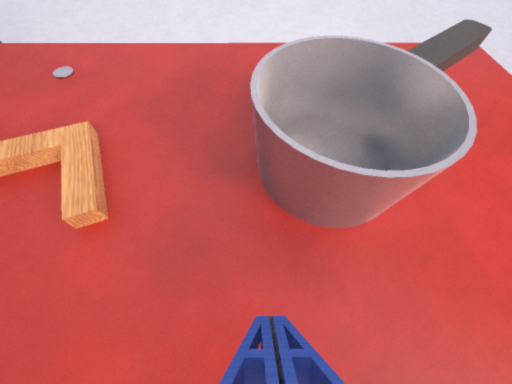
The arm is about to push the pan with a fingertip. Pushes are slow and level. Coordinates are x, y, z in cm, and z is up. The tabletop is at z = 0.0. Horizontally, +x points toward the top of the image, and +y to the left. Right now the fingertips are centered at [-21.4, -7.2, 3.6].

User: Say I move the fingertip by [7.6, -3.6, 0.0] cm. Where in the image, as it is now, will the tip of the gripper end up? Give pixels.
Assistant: [327, 175]

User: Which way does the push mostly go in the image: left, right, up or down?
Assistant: up

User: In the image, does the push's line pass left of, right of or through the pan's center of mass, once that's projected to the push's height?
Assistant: Through it

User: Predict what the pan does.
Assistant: It slides along with almost no turn.
